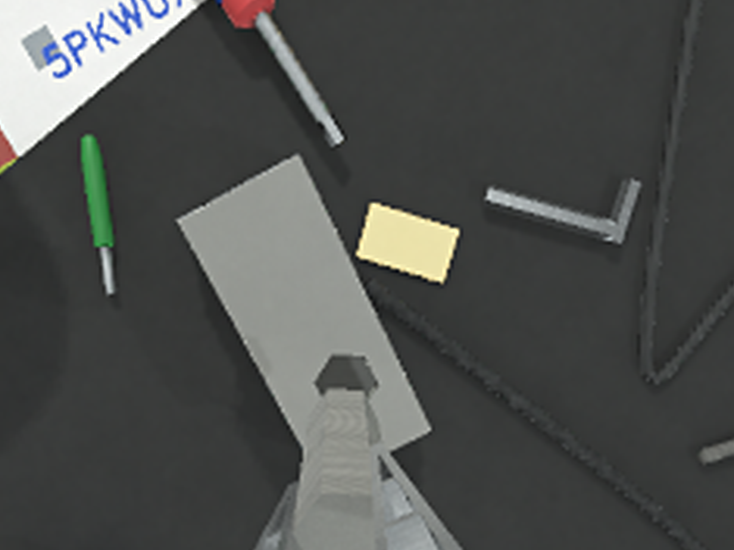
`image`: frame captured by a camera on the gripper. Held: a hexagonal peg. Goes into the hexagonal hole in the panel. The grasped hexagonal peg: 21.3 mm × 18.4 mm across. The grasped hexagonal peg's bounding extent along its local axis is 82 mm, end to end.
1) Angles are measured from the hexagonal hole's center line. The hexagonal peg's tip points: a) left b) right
b
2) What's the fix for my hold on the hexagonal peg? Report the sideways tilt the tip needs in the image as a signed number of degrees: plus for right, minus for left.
-5.9°
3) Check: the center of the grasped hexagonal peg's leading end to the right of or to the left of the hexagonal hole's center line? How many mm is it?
5 mm left
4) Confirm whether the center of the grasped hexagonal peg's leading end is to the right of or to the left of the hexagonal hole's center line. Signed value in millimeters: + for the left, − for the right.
5
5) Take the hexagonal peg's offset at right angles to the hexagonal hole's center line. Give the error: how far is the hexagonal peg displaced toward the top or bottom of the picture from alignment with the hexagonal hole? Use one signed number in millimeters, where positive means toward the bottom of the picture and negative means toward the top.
+5 mm
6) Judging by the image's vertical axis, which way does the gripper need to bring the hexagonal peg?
Up
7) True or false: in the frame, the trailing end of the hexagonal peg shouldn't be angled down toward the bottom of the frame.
True
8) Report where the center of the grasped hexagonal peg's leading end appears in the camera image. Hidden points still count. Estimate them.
(343, 419)
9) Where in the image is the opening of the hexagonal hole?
(346, 383)
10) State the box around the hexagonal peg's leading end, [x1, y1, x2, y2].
[310, 388, 376, 449]
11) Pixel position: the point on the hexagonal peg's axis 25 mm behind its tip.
(343, 446)
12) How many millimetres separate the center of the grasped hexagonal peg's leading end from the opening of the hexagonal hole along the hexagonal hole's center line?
Can't tell exactly from nearly end-on: probably 26 to 53 mm. A side view would settle it.
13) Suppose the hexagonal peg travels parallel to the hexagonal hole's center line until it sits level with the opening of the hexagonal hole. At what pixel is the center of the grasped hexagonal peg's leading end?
(333, 397)
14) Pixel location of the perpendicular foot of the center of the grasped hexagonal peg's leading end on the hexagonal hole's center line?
(358, 404)
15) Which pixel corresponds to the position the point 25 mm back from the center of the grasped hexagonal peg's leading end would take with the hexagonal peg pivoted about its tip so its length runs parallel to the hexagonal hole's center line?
(353, 441)
